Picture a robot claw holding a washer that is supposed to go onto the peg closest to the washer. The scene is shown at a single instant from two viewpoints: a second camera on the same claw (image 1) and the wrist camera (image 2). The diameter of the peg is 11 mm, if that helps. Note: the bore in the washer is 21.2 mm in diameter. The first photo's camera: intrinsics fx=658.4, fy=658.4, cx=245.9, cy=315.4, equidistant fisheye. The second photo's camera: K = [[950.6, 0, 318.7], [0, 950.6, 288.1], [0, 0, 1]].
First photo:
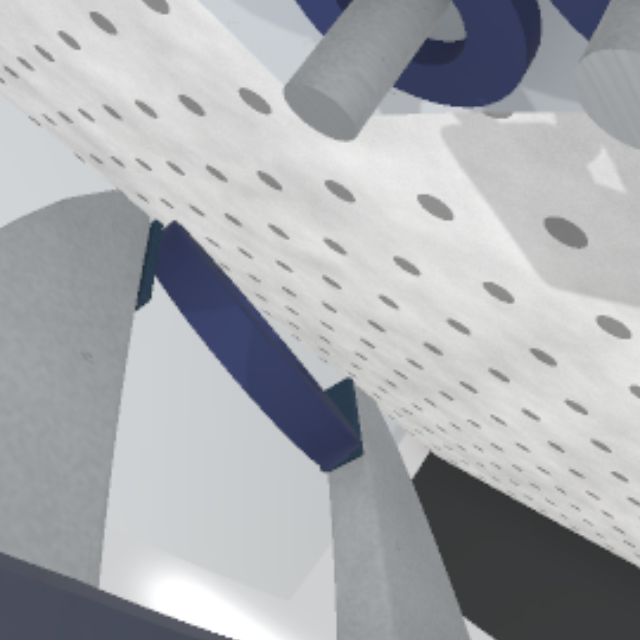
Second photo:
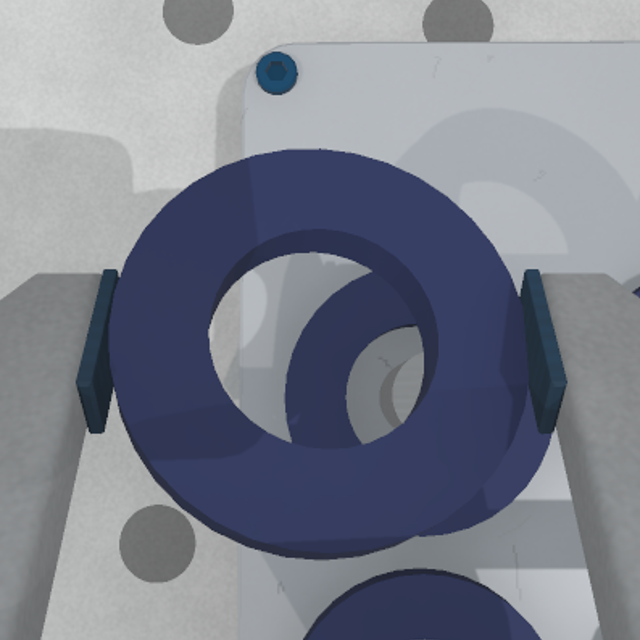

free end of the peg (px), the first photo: (319, 112)
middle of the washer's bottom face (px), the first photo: (269, 330)
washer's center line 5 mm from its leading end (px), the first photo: (241, 354)
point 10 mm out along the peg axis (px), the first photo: (275, 173)
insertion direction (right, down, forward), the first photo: [0.57, -0.82, 0.10]
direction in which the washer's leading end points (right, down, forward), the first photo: [0.76, -0.64, -0.05]
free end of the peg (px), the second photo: (437, 395)
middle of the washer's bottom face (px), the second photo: (316, 352)
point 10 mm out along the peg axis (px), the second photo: (448, 393)
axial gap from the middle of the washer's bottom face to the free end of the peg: 25.0 mm
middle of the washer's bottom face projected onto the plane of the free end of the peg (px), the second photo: (317, 365)
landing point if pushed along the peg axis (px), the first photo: (370, 184)
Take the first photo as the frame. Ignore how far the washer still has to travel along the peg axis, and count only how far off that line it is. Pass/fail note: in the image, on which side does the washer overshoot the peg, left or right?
Right
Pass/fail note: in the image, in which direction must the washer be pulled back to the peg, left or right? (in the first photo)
Left
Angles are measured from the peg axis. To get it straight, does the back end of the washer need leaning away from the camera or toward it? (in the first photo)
Toward the camera
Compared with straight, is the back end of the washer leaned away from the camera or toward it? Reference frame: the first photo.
Away from the camera
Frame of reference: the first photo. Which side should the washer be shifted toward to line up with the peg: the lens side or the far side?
the lens side
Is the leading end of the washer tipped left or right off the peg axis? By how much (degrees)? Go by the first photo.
right, 14.7 degrees
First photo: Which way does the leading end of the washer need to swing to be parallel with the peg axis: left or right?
left
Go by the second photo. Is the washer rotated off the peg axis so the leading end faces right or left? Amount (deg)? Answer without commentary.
left, 8.5 degrees
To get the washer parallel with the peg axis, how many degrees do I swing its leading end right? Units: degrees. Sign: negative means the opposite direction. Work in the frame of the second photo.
8.5
